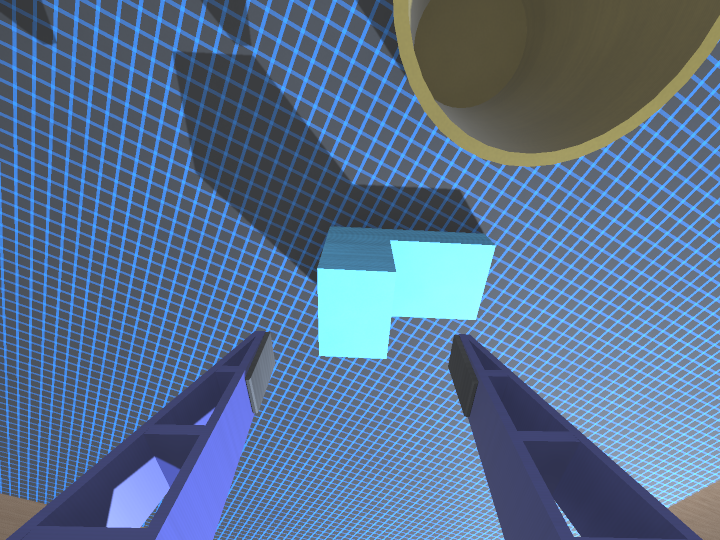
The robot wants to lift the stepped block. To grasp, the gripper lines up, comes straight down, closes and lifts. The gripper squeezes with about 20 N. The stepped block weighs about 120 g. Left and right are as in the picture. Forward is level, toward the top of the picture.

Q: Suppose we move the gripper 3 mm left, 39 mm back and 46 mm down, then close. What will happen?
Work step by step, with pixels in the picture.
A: Open fingertips: (298, 346) and (417, 347)
Their height above the table: 30 mm
Way in: clear.
Between the pads: nothing. They close 5 mm to the side of it.
Answer: The fingers miss it, and close on air.

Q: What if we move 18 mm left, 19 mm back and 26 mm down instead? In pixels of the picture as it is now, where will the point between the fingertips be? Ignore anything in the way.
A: (325, 343)

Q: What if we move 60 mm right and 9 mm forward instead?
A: (519, 331)

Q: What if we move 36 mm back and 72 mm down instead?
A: (362, 316)

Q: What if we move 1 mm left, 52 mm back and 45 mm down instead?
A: (360, 364)
